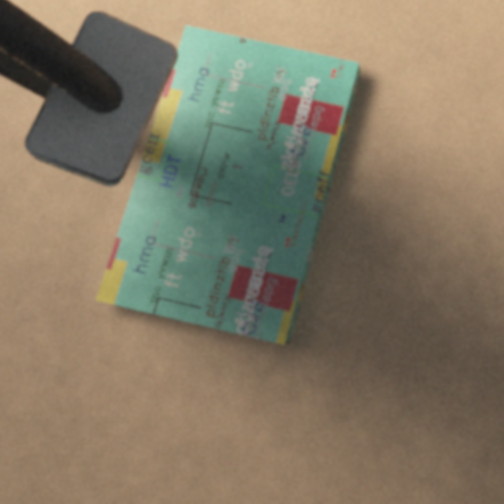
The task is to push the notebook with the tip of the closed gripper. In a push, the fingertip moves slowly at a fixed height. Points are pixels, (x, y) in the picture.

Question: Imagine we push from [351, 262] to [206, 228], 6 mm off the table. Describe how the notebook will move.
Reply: It slides, and turns clockwise by about 30° (seen from above).
